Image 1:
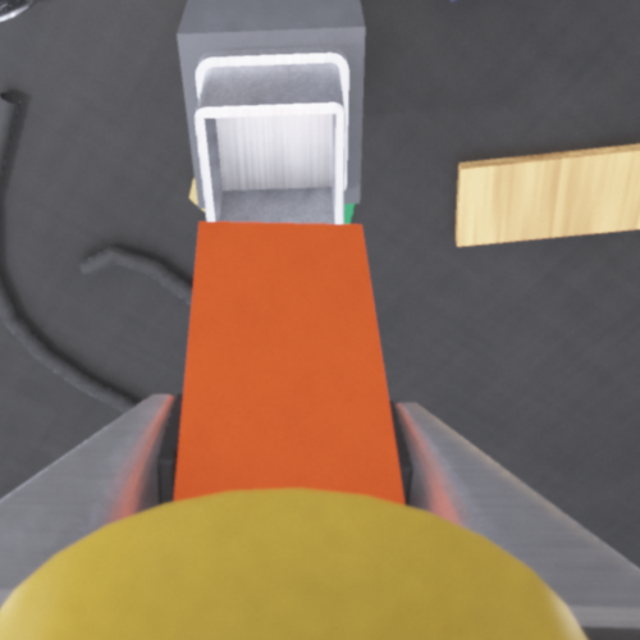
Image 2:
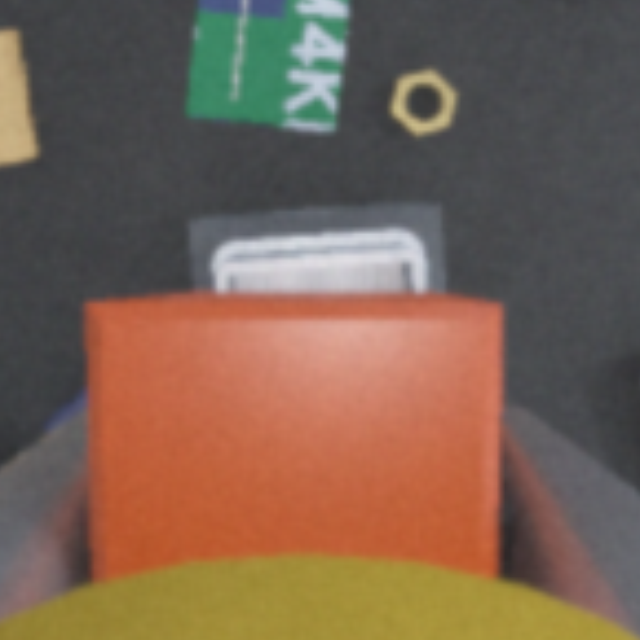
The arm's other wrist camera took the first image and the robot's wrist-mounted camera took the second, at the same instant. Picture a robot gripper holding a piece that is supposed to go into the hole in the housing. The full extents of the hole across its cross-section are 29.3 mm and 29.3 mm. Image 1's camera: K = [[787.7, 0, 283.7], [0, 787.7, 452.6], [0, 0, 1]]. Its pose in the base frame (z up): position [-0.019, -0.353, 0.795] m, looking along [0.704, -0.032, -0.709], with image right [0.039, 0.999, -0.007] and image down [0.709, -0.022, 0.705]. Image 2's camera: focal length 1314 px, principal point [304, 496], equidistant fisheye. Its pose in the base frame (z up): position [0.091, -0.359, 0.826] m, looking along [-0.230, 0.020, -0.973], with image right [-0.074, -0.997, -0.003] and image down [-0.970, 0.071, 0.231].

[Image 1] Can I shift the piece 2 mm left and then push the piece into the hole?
Not yet. Tilt the piece's tail end 4° closer to the camera, pivoting on its tip. Twist it 4° counterclockwise, as seen from its tail end. Then make that move, and slide it straight in.
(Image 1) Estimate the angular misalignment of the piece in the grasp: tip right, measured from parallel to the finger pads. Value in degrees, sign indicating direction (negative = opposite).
-2
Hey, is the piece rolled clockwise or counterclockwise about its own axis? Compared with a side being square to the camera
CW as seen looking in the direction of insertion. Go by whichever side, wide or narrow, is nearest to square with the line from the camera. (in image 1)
Clockwise
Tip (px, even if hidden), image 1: [278, 285]
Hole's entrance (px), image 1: [273, 179]
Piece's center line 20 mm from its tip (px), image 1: [280, 354]
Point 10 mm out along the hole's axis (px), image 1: [272, 199]
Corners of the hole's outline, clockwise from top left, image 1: [203, 118], [336, 113], [335, 233], [216, 237]
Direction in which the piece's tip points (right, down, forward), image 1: [-0.02, -0.75, 0.66]
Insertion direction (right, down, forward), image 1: [0.01, -0.70, 0.71]
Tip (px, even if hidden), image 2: [316, 407]
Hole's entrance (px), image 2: [325, 358]
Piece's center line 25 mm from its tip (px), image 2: [311, 430]
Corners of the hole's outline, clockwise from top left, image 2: [226, 273], [412, 260], [423, 441], [241, 454]
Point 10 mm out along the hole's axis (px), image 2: [326, 366]
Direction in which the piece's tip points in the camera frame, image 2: [0.03, -0.17, 0.99]
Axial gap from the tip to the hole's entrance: 45 mm
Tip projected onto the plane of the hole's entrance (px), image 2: [314, 360]
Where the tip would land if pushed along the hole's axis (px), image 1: [280, 177]
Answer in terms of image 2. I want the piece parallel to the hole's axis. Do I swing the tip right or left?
Left
